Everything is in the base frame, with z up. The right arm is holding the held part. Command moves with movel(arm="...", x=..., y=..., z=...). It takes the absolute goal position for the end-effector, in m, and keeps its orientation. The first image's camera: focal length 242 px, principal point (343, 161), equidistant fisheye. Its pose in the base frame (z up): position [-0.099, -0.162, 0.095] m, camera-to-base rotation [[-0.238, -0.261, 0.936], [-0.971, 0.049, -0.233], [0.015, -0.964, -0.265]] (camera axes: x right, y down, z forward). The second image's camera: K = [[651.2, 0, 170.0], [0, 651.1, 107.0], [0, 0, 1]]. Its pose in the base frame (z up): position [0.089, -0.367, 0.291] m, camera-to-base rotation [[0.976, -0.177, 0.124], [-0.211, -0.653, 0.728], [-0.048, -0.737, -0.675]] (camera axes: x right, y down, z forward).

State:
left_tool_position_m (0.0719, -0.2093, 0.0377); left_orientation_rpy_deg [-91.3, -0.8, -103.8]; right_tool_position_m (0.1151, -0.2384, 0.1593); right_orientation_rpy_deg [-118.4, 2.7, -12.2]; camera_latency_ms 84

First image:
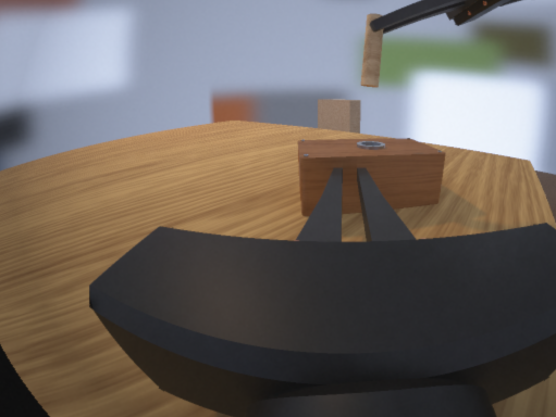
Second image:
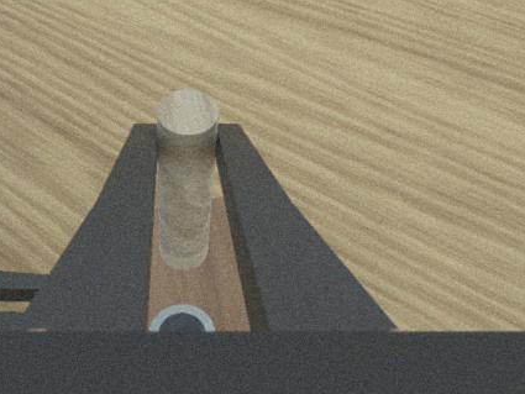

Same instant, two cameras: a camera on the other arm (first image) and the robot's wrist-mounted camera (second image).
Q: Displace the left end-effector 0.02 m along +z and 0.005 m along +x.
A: movel(arm="left", x=0.0769, y=-0.2093, z=0.0577)
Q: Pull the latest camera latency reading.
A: 84 ms
